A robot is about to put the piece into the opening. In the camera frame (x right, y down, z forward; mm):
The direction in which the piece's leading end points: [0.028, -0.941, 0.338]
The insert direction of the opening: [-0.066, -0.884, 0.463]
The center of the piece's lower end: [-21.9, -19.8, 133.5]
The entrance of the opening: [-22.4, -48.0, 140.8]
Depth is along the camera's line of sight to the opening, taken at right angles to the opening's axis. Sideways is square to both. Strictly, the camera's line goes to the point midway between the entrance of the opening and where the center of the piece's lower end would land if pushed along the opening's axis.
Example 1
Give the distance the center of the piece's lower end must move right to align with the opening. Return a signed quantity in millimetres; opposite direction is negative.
0

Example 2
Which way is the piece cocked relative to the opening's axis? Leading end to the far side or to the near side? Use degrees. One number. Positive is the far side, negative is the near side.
-8.6

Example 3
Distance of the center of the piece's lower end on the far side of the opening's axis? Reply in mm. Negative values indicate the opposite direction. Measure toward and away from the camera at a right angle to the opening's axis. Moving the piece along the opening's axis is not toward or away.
+7

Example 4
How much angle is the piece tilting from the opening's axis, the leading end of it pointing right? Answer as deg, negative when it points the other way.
+4.2
